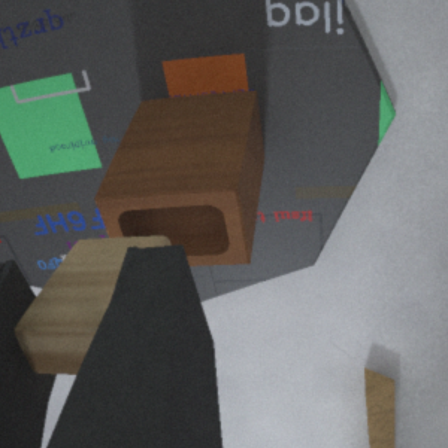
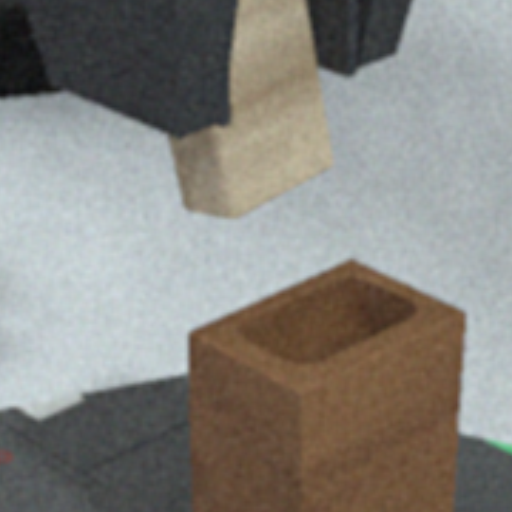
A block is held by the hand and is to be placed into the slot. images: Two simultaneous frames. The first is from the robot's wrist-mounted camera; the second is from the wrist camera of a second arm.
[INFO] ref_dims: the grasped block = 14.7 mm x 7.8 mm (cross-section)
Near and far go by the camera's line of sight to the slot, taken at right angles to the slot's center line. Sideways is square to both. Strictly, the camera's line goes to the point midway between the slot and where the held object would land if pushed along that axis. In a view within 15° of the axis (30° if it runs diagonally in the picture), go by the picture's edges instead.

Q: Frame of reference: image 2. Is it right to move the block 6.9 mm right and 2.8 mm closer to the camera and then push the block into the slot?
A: Not yet. Swing the block's back end 11 deg right and 5 deg closer to the camera, pivoting on its leading end. Then make that move, and guide it straight in.
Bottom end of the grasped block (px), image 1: (127, 259)
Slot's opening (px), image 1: (173, 233)
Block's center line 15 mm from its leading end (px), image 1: (86, 326)
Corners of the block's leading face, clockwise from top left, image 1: (75, 238), (169, 234), (180, 280), (90, 282)
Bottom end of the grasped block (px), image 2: (260, 188)
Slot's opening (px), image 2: (328, 319)
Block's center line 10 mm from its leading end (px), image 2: (240, 89)
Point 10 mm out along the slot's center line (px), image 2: (330, 229)
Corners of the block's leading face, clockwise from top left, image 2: (179, 211), (284, 156), (339, 165), (233, 222)
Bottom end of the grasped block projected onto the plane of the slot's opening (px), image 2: (260, 306)
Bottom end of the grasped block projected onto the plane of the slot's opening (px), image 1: (146, 202)
